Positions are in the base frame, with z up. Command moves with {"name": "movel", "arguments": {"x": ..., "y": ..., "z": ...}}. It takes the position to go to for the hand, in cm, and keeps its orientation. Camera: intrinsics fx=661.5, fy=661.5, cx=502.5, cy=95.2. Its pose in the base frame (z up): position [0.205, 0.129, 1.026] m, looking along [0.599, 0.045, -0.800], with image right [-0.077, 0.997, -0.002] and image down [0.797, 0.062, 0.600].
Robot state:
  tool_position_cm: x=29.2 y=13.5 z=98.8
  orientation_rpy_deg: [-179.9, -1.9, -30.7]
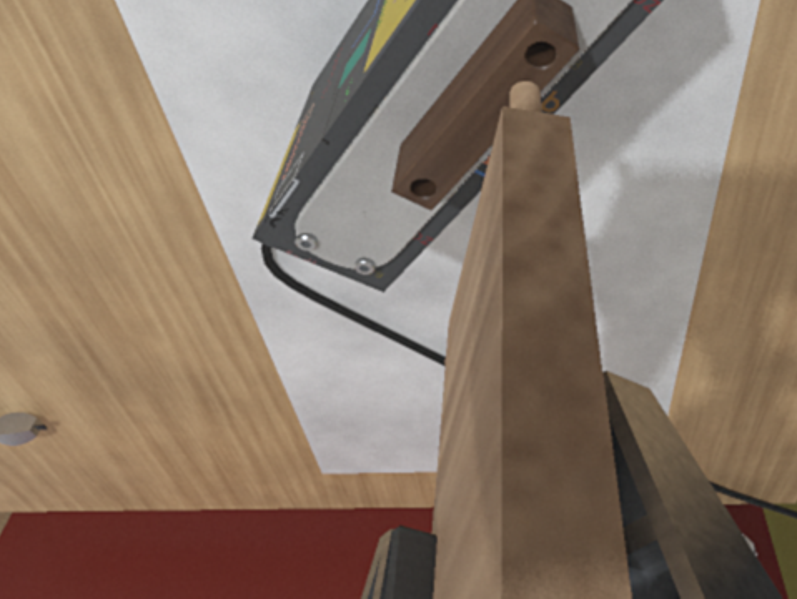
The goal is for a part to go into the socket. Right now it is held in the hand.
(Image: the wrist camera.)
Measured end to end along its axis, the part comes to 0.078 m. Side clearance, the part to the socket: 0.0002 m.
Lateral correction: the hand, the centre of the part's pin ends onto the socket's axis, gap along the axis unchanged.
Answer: {"name": "movel", "arguments": {"x": 28.8, "y": 13.0, "z": 98.8}}
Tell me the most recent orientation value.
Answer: [-179.9, -1.9, -30.7]
